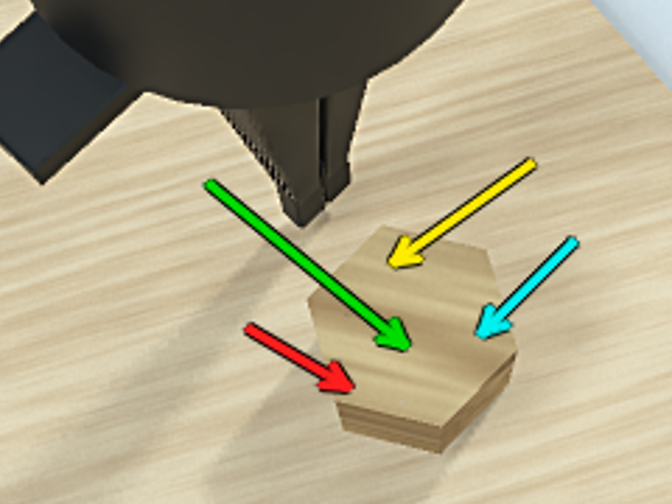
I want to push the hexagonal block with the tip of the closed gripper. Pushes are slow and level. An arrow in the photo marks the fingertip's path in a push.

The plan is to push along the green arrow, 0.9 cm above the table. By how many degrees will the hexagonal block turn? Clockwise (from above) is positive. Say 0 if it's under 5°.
0
